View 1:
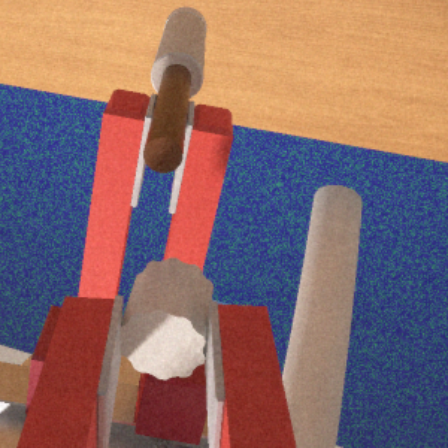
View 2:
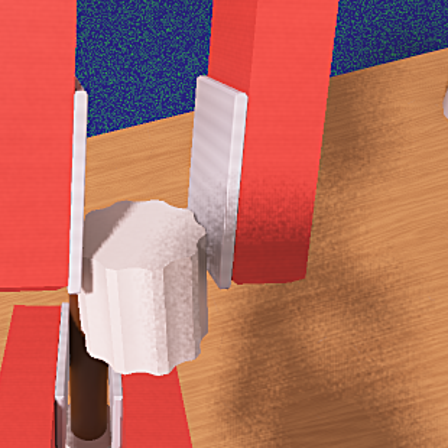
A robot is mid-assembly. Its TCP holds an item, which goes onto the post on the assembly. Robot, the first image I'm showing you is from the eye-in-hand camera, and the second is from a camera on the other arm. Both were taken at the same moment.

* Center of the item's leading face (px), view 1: [174, 290]
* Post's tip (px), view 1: [162, 155]
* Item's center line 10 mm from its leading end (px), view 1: [167, 321]
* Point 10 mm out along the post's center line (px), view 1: [158, 178]
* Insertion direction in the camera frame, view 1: [0.06, -0.36, 0.93]
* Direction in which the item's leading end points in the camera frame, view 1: [0.15, -0.37, 0.92]
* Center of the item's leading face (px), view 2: [144, 327]
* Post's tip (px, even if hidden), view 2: [89, 236]
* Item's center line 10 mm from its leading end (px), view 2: [140, 272]
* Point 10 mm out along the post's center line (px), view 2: [89, 193]
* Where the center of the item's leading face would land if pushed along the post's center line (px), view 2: [143, 347]
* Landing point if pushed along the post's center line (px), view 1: [175, 280]
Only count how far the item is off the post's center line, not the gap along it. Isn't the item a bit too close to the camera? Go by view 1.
No
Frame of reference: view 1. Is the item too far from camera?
Yes
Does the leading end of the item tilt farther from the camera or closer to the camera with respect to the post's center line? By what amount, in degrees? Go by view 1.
1° closer
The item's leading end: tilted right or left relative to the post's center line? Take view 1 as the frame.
Right
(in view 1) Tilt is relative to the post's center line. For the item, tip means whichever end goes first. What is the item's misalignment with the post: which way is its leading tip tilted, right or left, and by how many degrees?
Right, 5 degrees
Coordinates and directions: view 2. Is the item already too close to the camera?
Yes
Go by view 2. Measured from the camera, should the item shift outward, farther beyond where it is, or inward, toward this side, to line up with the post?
Outward
